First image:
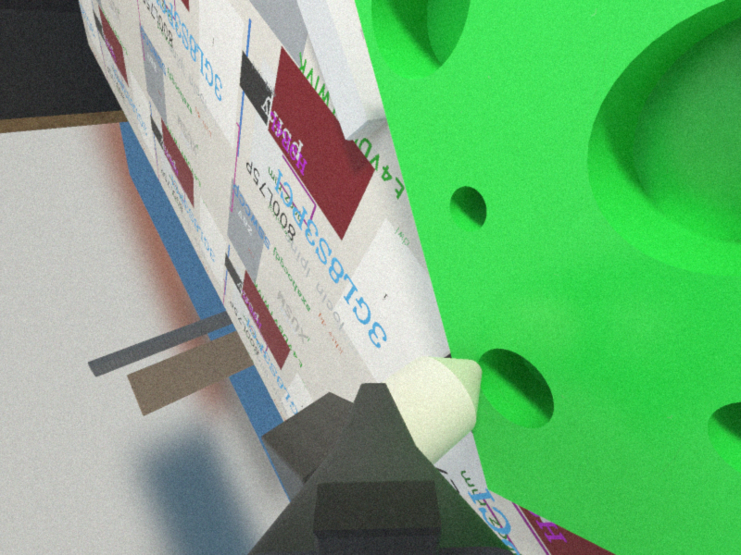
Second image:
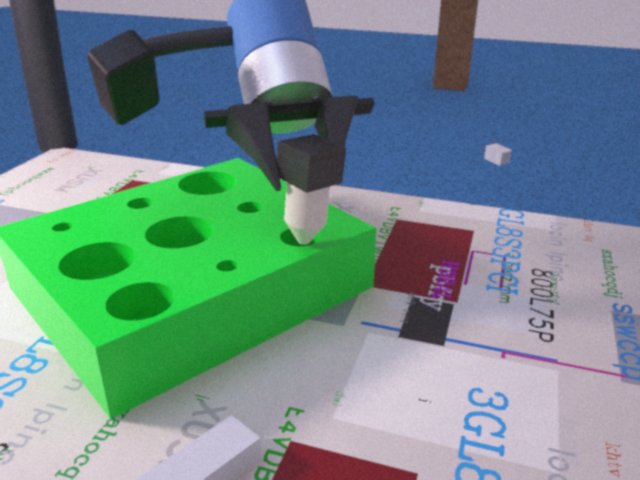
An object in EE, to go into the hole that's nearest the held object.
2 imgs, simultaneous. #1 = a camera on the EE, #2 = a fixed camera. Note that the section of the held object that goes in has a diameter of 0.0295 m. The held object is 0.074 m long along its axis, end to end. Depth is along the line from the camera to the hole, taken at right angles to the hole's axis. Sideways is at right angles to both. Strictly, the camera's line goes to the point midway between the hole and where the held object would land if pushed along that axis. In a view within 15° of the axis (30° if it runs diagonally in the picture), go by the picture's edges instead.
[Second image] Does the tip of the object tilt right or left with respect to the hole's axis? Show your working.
Tip at (303, 242)
50 mm back along its center line: (309, 177)
If it were straight, that would be at (303, 177)
The difference has a component of 6.1 px right
At about 1.48 px/mm, that's 6.1 / 1.48 = 4.1 mm
Its tail end leans asin(4.1 / 50) = 5° that way, so its tip points left
Final answer: left
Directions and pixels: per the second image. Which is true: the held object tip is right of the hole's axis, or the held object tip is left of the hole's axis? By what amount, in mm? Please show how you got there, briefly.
Tip at (303, 242), hole at (299, 236)
Gap along the axis ≈ 2.9 mm
Pushed straight in, it lands at (303, 245)
Its miss has a component of 3.6 px right
Scale that way ≈ 1.37 px/mm
Offset = 3.6 / 1.37 = 2.6 mm
Final answer: 2.6 mm right
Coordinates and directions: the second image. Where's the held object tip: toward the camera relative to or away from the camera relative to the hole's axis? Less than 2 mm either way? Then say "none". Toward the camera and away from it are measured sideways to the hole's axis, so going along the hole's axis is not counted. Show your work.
The second image: tip at (303, 242), hole at (299, 236)
The first image: tip at (474, 368), hole at (512, 388)
Let g be the gap along the axis, d the offset away from the second image's camera, and s the offset to the right in the second image
s ≈ 2.6 mm
In the second image it looks -4.3 mm out along the axis: 0.88 g + 0.48 d = -4.3
In the first image it looks -13.3 mm across the axis (down is positive): 0.98 d + 0.2 s = -13.3
Solving: g = 2.8 mm, d = -14.1 mm
Final answer: toward
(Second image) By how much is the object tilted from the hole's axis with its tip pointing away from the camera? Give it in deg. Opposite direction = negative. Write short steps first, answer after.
If it were straight, the object would be seen about 61° from end-on
It's seen about 62° from end-on
Its tail end leans 62 - 61 = 1° away from the camera, so its tip points toward the camera
Final answer: -1
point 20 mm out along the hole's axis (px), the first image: (475, 417)
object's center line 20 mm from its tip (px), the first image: (436, 397)
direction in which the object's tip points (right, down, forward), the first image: [0.77, -0.39, 0.50]
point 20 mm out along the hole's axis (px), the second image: (299, 212)
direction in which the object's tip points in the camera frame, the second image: [-0.09, 0.88, 0.46]
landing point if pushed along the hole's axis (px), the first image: (479, 364)
